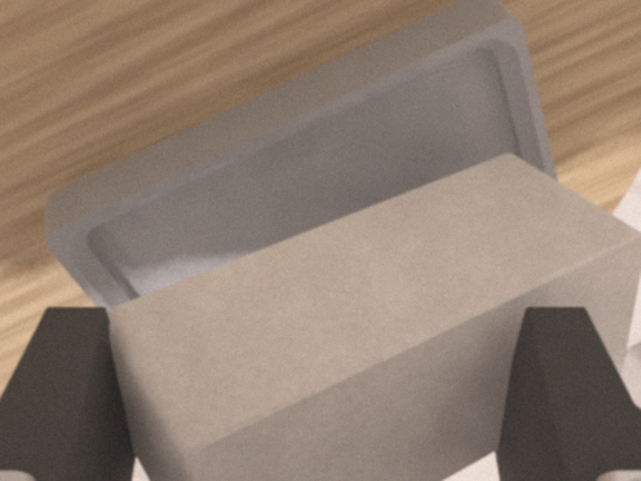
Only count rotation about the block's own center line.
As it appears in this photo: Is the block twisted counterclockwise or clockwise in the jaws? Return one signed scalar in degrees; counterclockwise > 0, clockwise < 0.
4

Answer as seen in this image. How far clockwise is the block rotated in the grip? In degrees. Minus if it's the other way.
-4

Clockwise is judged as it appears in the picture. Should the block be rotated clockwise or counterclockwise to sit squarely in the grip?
clockwise

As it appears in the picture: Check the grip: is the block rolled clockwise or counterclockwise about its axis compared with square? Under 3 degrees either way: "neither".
counterclockwise
